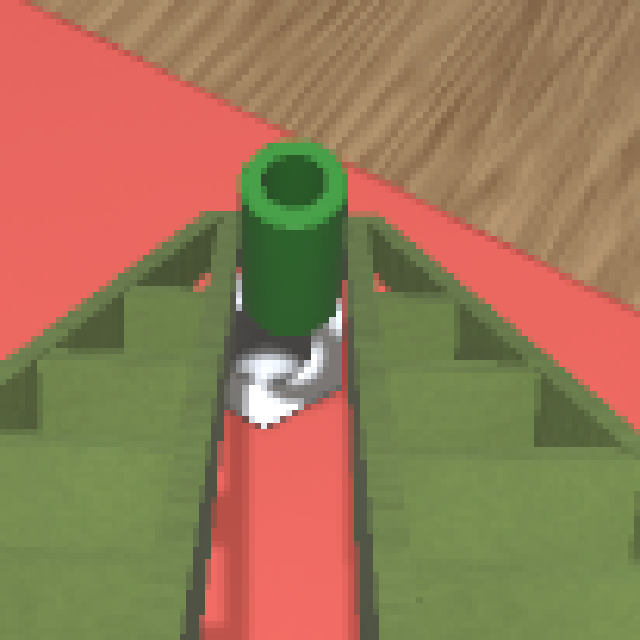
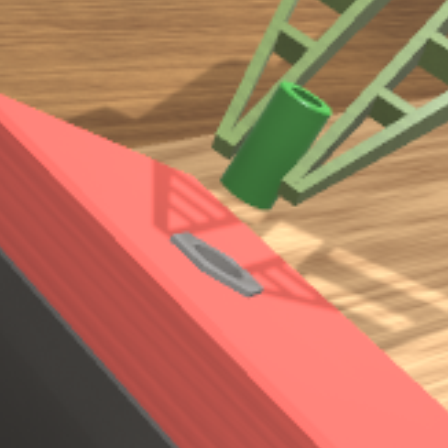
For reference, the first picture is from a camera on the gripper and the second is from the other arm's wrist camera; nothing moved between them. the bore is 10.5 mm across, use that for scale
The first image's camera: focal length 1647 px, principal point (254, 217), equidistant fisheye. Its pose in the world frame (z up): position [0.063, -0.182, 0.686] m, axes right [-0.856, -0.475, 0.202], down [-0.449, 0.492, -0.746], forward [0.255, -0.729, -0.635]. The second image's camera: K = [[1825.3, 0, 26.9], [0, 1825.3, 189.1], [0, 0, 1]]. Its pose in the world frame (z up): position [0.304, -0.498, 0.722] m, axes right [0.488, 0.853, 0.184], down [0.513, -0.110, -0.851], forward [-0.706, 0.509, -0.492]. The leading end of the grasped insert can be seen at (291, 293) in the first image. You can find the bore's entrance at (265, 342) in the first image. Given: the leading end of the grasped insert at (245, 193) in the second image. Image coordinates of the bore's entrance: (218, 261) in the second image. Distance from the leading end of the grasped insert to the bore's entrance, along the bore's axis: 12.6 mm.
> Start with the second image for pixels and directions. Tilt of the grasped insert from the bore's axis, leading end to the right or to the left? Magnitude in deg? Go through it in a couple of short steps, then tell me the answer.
Leading end at (245, 193)
20 mm back along its center line: (306, 97)
If it were straight, that would be at (310, 98)
The difference has a component of 3.9 px to the left
At about 5.88 px/mm, that's 3.9 / 5.88 = 0.7 mm
Its tail end leans asin(0.7 / 20) = 2° that way, so its leading end points to the right
So: 2 deg right
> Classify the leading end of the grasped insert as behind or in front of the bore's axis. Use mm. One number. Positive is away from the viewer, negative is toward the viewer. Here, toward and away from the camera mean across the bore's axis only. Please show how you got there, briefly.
The second image: leading end at (245, 193), bore at (218, 261)
The first image: leading end at (291, 293), bore at (265, 342)
Let g be the gap along the axis, d the offset away from the second image's camera, and s the offset to the right in the second image
s ≈ -2.8 mm
In the second image it looks 12.4 mm out along the axis: 0.98 g + 0.2 d = 12.4
In the first image it looks 5.0 mm out along the axis: 0.4 g - 0.91 d - 0.12 s = 5.0
Solving: g = 12.6 mm, d = 0.4 mm
So: 0.4
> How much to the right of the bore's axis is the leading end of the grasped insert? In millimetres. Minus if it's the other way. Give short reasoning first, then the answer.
Leading end at (245, 193), bore at (218, 261)
Gap along the axis ≈ 12.6 mm
Pushed straight in, it lands at (205, 252)
Its miss has a component of 16.2 px to the left
Scale that way ≈ 5.74 px/mm
Offset = 16.2 / 5.74 = 2.8 mm
So: -2.8
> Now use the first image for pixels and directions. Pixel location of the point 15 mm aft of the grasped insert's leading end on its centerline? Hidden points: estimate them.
(293, 212)
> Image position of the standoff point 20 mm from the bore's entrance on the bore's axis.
(262, 262)
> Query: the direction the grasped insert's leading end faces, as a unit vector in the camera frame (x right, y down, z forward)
[0.00, 0.56, 0.83]
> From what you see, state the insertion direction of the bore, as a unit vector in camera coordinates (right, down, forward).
[0.02, 0.46, 0.89]
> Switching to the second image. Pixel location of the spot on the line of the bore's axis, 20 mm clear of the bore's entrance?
(283, 168)
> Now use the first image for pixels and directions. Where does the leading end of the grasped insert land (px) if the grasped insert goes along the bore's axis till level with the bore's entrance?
(291, 341)
